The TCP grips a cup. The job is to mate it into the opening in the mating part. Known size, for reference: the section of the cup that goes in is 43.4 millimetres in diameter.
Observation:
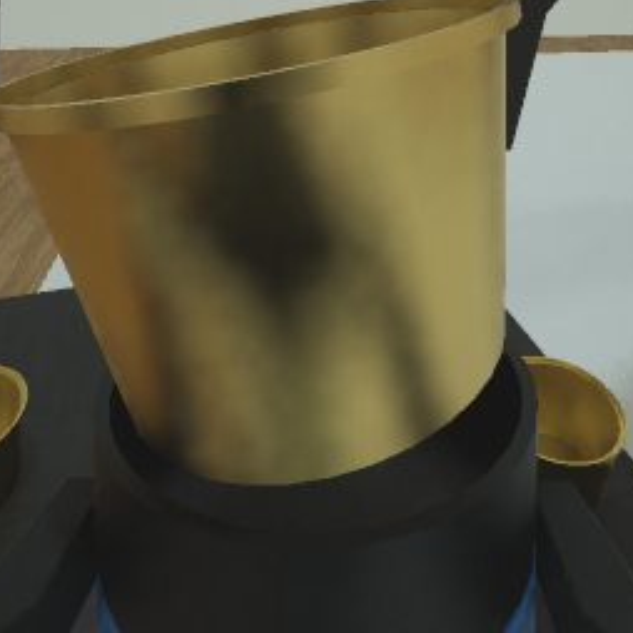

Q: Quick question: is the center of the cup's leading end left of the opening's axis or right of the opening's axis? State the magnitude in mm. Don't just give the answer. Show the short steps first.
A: Leading end at [318, 332], opening at [317, 367]
Gap along the axis ≈ 6.2 mm
Pushed straight in, it lands at [318, 382]
Its miss has a component of 0.4 px right
Scale that way ≈ 8.22 px/mm
Offset = 0.4 / 8.22 = 0.0 mm
=> 0.0 mm

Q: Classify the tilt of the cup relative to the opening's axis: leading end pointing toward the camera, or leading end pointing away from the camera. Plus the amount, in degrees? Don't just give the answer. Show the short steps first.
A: If it were straight, the cup would be seen about 62° from end-on
It's seen about 59° from end-on
Its tail end leans 62 - 59 = 3° toward the camera, so its leading end points away from the camera
=> away, 3°

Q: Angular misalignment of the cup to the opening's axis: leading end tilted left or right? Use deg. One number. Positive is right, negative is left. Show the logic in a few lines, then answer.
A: Leading end at [318, 332]
30 mm back along its center line: [269, 87]
If it were straight, that would be at [316, 81]
The difference has a component of 46.5 px left
At about 8.77 px/mm, that's 46.5 / 8.77 = 5.3 mm
Its tail end leans asin(5.3 / 30) = 10° that way, so its leading end points right
=> 10

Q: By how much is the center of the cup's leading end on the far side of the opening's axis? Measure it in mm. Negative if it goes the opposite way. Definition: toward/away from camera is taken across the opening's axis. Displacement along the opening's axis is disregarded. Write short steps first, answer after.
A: Leading end at [318, 332], opening at [317, 367]
Gap along the axis ≈ 6.2 mm
Pushed straight in, it lands at [318, 382]
Its miss has a component of 15.0 px toward the camera
Scale that way ≈ 4.86 px/mm
Offset = 15.0 / 4.86 = 3.1 mm
=> -3.1

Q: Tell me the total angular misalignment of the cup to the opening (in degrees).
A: 11°
